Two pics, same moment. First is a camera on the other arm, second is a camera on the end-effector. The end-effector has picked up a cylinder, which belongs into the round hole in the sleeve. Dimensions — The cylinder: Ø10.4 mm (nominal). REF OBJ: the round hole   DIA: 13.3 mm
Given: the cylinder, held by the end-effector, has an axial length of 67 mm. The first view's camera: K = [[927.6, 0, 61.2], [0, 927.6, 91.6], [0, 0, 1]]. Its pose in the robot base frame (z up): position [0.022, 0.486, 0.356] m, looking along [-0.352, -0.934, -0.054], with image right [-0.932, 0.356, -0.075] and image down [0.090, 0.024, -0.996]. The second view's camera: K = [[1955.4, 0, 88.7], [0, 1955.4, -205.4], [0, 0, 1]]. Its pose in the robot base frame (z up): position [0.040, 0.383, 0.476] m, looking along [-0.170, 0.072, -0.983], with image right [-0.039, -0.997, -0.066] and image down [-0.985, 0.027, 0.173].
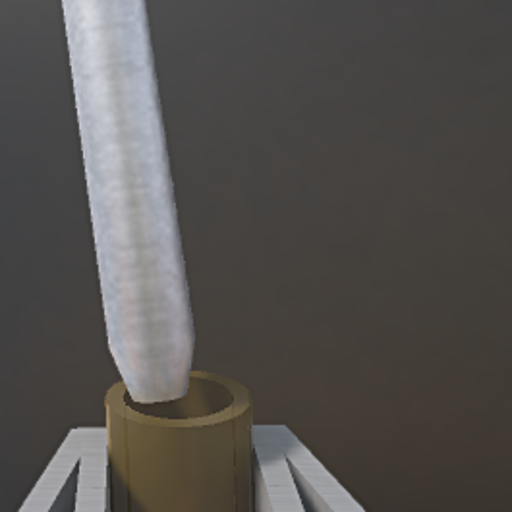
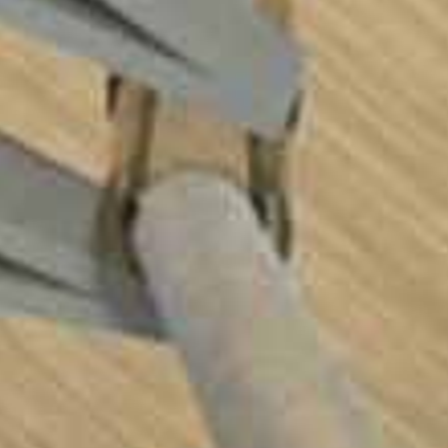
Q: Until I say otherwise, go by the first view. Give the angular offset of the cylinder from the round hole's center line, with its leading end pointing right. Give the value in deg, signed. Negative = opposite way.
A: 6.0
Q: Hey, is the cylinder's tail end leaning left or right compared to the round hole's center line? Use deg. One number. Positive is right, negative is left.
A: -6.0
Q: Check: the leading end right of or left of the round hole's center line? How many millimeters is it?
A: Left, 2 mm
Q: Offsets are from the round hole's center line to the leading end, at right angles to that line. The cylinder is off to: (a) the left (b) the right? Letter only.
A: a
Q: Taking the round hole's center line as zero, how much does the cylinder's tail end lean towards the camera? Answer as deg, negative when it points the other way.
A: -10.9
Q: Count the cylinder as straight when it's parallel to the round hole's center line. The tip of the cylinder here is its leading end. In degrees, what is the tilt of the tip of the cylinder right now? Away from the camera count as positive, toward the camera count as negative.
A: -10.9°
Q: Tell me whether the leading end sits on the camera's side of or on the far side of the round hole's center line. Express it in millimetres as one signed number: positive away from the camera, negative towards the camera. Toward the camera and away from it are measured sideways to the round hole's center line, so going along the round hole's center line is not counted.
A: -2
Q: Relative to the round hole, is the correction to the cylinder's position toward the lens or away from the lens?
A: Away from the lens
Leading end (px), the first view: [159, 396]
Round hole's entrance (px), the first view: [177, 396]
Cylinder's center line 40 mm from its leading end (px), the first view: [113, 67]
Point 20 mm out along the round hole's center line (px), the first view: [171, 232]
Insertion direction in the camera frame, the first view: [0.05, 1.00, 0.06]
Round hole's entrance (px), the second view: [193, 231]
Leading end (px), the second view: [181, 205]
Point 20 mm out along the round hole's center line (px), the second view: [185, 338]
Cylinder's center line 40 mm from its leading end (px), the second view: [289, 432]
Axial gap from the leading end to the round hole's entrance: 1 mm
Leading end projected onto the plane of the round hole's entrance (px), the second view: [182, 201]
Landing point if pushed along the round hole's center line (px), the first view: [160, 403]
